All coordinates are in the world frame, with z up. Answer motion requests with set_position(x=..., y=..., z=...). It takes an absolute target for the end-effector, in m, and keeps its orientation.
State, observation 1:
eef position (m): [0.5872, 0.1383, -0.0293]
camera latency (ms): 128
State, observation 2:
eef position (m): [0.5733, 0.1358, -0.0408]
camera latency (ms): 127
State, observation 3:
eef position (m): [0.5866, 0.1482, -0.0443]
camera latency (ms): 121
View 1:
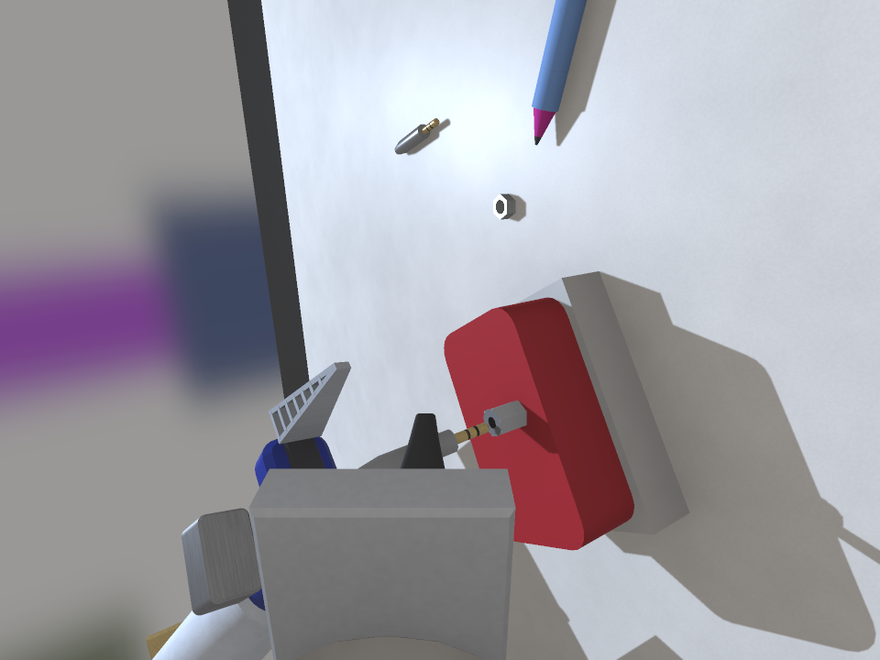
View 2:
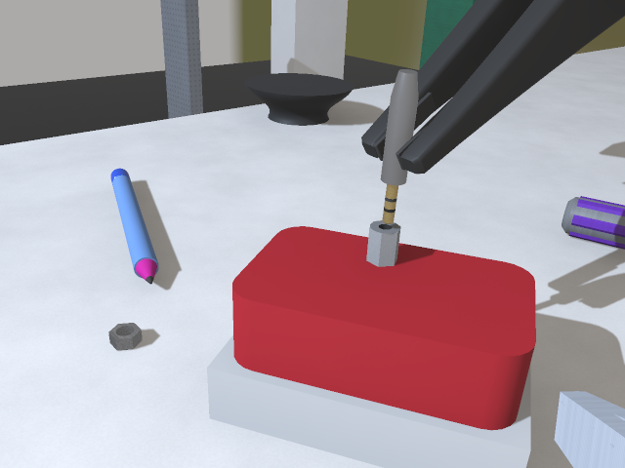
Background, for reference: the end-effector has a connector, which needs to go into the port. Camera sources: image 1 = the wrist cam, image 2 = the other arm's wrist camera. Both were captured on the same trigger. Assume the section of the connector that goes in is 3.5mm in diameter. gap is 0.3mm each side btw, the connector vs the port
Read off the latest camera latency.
121 ms
